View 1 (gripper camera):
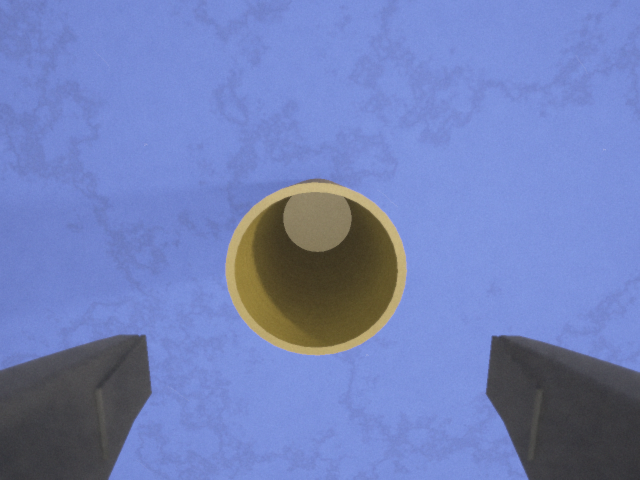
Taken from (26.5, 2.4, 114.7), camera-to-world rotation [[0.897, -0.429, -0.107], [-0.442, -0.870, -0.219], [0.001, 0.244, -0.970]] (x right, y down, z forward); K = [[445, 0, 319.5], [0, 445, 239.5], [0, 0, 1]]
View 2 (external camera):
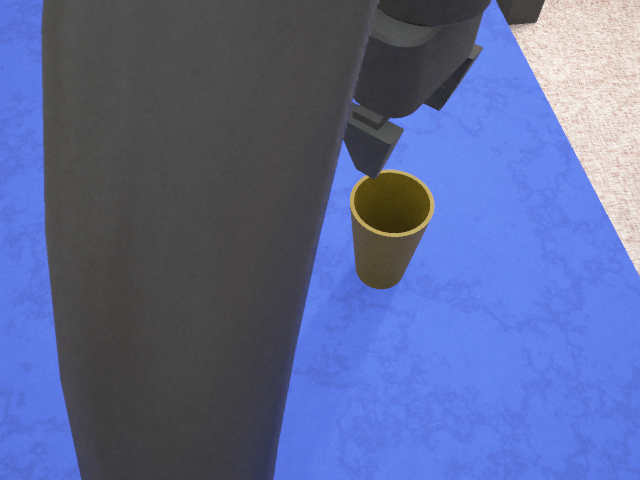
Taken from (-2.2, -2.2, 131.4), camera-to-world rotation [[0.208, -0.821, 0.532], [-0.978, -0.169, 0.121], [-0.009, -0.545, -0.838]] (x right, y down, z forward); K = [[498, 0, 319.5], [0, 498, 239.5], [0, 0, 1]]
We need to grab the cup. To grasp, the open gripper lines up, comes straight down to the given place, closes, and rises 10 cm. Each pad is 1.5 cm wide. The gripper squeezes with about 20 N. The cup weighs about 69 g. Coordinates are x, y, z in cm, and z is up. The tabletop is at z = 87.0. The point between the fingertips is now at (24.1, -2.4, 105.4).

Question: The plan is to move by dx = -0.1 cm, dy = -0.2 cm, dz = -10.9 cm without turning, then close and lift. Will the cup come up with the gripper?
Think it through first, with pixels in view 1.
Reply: Open fingertips: (235, 248) and (401, 249)
Their height above the table: 7.6 cm
Way in: clear.
The fingers overlap it by 3.5 cm from their tips.
Width at the pads: 6.7 cm
Once gripped, the pads press on it head-on.
Weight: about 69 g
Center of mass: (316, 238), 0.2 cm horizontally from the middle of where it's gripped
The pads can hold that.
Answer: Yes
